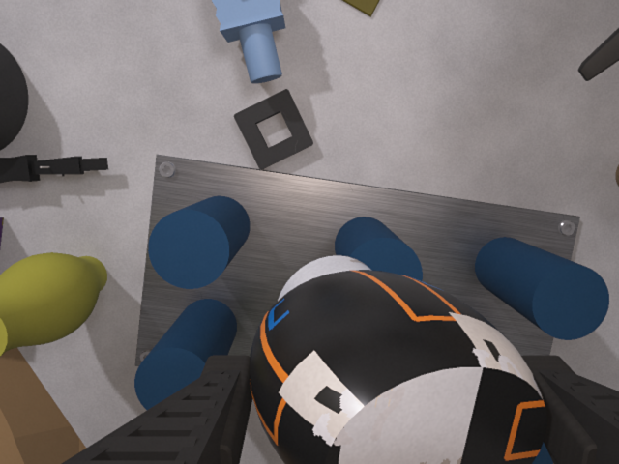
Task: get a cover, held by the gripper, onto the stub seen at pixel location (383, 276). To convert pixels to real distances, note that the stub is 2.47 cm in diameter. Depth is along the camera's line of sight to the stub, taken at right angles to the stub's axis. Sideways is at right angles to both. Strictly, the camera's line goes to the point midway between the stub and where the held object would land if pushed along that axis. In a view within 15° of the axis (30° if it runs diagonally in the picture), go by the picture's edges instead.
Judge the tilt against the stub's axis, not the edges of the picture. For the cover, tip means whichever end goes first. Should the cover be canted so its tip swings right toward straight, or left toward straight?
Right
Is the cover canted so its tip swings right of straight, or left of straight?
Left
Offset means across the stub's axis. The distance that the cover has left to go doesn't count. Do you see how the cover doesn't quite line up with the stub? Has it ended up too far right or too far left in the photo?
It's ended up too far left.
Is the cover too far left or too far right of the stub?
left
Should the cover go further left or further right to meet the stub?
right
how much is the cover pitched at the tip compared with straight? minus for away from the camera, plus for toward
+14°
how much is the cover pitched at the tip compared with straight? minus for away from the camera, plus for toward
+14°
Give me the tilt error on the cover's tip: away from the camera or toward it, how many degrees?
Toward the camera, 14°
